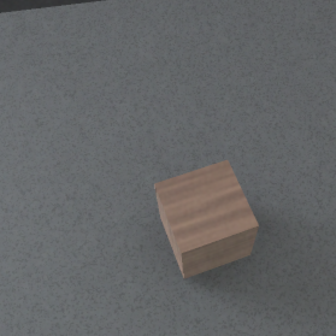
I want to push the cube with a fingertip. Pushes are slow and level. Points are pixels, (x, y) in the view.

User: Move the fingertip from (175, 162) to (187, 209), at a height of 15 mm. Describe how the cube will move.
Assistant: It slides, and turns counterclockwise by about 15° (seen from above).
